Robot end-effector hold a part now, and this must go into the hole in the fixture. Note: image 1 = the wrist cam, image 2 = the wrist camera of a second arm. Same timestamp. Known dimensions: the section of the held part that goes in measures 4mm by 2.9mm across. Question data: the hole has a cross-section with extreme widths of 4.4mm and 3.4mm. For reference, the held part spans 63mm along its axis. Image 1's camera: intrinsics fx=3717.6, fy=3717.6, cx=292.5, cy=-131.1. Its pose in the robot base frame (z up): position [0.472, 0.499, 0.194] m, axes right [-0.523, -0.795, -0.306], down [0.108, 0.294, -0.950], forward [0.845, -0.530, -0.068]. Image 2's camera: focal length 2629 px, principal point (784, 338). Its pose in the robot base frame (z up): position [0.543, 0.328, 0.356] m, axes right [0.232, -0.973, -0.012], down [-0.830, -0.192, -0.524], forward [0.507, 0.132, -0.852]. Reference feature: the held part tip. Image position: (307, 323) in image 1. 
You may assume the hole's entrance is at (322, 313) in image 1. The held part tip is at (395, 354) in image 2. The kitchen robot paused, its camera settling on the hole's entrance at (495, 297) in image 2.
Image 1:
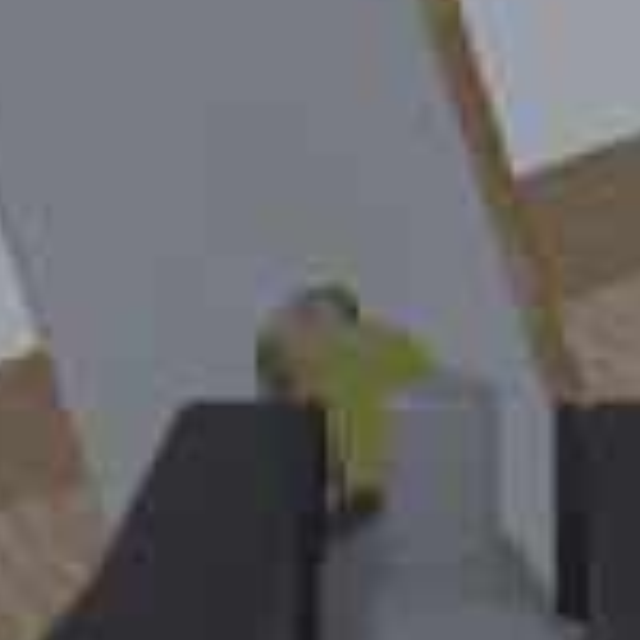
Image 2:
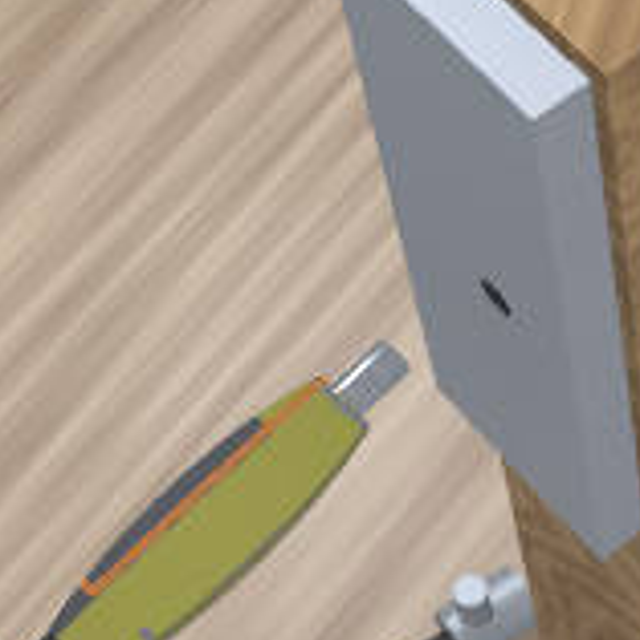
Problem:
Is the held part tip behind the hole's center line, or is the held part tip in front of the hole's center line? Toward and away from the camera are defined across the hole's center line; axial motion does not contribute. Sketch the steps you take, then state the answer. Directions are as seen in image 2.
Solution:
Leading end at (395, 354), hole at (495, 297)
Gap along the axis ≈ 11.1 mm
Pushed straight in, it lands at (492, 285)
Its miss has a component of 4.5 px toward the viewer
Scale that way ≈ 2.9 px/mm
Offset = 4.5 / 2.9 = 1.6 mm
So: in front

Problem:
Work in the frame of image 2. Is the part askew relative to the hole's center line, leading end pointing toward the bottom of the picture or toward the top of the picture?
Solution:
up

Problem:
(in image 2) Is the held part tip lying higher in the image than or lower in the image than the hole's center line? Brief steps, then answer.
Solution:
Leading end at (395, 354), hole at (495, 297)
Gap along the axis ≈ 11.1 mm
Pushed straight in, it lands at (492, 285)
Its miss has a component of 10.9 px toward the top of the picture
Scale that way ≈ 10.91 px/mm
Offset = 10.9 / 10.91 = 1.0 mm
So: higher
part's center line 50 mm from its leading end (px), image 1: (425, 602)
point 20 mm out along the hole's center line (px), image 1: (314, 387)
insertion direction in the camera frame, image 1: [0.03, -0.08, 1.00]
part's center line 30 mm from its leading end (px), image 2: (147, 588)
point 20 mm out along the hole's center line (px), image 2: (319, 422)
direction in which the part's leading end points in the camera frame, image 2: [0.67, -0.68, 0.31]
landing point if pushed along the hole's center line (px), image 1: (312, 285)
